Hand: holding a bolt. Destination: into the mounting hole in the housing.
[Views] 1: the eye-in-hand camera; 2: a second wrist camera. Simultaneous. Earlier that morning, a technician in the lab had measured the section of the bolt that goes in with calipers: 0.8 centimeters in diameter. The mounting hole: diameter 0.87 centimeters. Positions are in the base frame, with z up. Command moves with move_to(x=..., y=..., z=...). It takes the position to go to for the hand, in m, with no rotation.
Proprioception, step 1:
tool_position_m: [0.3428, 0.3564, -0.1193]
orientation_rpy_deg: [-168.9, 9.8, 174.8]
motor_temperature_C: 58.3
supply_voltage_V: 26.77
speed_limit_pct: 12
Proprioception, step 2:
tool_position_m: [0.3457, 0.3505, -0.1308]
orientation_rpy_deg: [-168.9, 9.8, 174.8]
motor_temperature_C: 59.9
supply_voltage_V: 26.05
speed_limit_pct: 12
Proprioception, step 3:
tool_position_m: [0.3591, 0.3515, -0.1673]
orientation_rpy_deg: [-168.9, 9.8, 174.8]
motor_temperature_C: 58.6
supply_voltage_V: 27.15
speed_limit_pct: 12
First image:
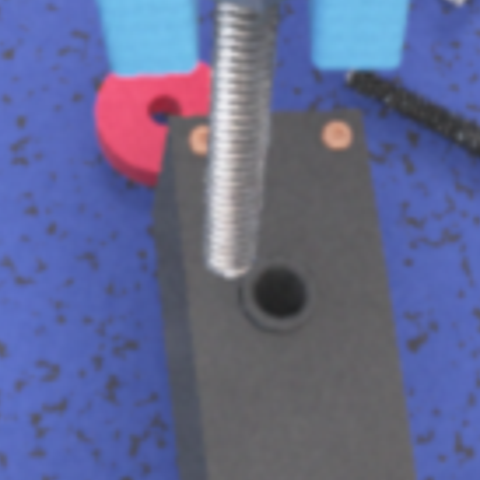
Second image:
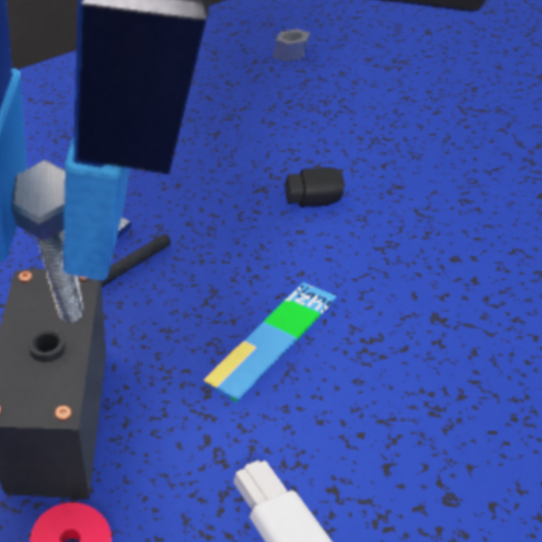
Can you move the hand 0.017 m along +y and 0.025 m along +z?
move_to(x=0.3591, y=0.3685, z=-0.1423)

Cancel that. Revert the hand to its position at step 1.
move_to(x=0.3428, y=0.3564, z=-0.1193)

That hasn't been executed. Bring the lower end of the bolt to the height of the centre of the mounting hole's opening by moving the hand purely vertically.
move_to(x=0.3591, y=0.3515, z=-0.1819)
